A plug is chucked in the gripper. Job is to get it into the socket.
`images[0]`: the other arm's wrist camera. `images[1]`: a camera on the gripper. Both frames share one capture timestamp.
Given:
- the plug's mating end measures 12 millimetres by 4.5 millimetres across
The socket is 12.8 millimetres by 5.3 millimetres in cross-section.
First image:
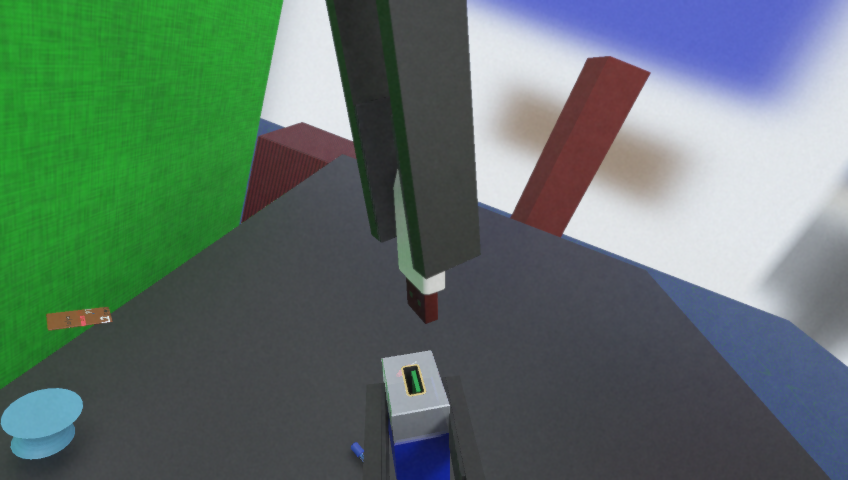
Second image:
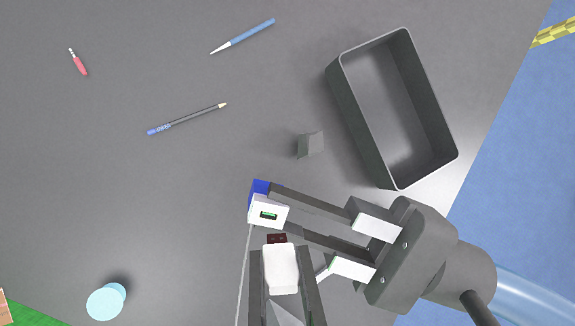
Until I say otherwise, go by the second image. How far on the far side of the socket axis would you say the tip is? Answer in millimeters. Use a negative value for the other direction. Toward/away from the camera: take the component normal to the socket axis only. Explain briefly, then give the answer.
The second image: tip at [276, 236], socket at [268, 215]
The first image: tip at [422, 311], socket at [413, 379]
Let g be the gap along the axis, d the offset away from the second image's camera, and s the offset to the right in the second image
s ≈ 3.5 mm
In the second image it looks 13.0 mm out along the axis: 0.51 g + 0.86 d - 0.01 s = 13.0
In the first image it looks 19.6 mm out along the axis: 0.7 g - 0.36 d - 0.62 s = 19.6
Solving: g = 29.8 mm, d = -2.5 mm
=> -2.5

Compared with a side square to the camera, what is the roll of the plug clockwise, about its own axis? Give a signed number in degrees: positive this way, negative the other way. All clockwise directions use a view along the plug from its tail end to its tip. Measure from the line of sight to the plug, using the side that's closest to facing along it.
6

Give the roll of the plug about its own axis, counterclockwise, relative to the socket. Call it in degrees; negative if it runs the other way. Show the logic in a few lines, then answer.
Across its tip, its midline runs from [266, 236] to [285, 235]
Matched to the socket, that would run from [267, 234] to [285, 238]
So it's rolled about 17° counterclockwise
=> 17

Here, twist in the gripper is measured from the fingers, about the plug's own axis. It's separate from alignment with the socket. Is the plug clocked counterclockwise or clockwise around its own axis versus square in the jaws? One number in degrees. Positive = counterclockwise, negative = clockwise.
-3

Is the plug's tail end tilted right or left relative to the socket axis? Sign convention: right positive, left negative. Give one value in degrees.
0
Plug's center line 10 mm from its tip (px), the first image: [421, 284]
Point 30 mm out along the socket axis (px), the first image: [409, 308]
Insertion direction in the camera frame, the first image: [0.04, 0.89, 0.46]
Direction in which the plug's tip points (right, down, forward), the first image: [0.04, 0.89, 0.46]
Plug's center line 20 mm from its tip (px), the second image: [279, 257]
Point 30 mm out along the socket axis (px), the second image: [271, 240]
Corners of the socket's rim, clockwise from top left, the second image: [260, 210], [277, 214], [275, 220], [259, 217]
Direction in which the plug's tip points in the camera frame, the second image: [-0.10, -0.35, 0.93]
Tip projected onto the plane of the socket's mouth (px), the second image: [272, 212]
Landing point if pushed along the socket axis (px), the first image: [425, 382]

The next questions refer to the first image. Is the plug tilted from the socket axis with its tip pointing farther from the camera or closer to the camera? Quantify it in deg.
0°

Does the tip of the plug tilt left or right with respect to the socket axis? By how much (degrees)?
0°
